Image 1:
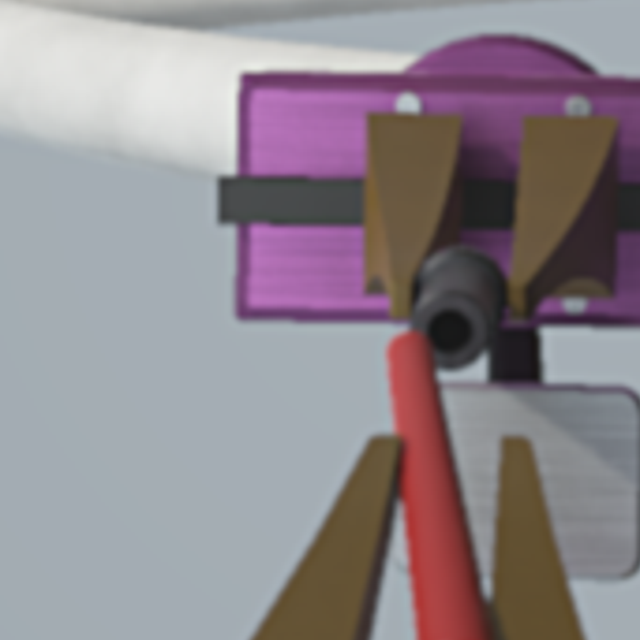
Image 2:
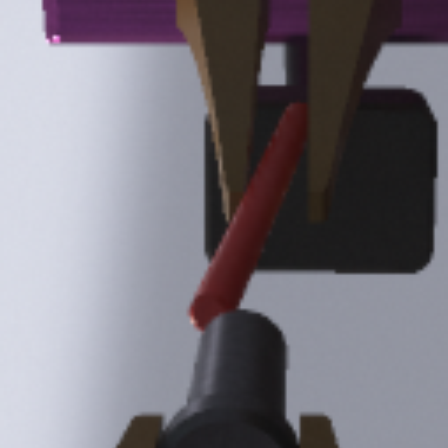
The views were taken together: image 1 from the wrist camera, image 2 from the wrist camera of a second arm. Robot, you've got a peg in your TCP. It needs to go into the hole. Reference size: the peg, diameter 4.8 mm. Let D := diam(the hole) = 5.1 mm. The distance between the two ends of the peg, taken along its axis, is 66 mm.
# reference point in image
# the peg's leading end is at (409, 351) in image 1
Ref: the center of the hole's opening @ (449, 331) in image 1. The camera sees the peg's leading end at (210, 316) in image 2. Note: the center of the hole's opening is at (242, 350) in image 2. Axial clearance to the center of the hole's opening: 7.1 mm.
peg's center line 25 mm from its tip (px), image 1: (422, 436)
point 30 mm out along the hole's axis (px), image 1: (428, 396)
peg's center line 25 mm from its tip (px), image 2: (252, 223)
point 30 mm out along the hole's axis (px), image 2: (254, 252)
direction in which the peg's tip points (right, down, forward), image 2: [-0.13, 0.31, -0.94]
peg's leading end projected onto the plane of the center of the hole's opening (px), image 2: (205, 342)
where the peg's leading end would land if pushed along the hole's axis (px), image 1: (415, 338)
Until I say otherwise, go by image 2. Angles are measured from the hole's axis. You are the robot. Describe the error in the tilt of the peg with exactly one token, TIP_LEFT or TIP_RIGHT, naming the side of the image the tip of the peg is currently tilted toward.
TIP_LEFT
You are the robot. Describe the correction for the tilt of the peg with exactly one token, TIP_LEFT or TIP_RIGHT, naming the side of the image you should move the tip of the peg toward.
TIP_RIGHT
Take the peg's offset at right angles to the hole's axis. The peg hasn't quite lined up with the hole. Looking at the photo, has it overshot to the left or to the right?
It has overshot to the left.
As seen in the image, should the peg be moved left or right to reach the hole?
Right
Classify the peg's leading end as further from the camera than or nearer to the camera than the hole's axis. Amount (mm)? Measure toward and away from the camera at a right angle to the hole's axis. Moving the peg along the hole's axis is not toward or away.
0.2 mm nearer
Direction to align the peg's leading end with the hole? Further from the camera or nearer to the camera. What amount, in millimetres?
0.2 mm further
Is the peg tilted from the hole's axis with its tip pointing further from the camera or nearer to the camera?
further
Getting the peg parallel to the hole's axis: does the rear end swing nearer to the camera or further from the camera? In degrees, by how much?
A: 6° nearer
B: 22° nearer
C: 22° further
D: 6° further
D
